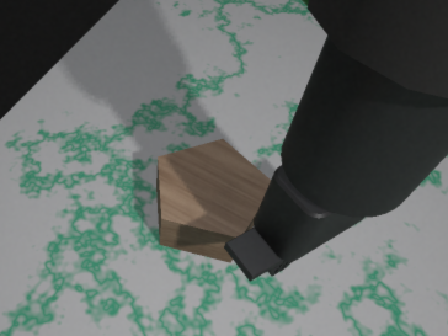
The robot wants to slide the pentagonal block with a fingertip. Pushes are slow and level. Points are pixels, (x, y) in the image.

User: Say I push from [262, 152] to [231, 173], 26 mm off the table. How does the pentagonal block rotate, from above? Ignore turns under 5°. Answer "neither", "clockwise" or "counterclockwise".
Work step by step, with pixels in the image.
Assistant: In the image, it goes mostly left.
The center of mass is at [207, 199]. Projected to the push's height, it's at [209, 192].
The push's line passes through the center of mass.
Pushing left, through the center of mass, slides it with almost no turn.
Answer: neither
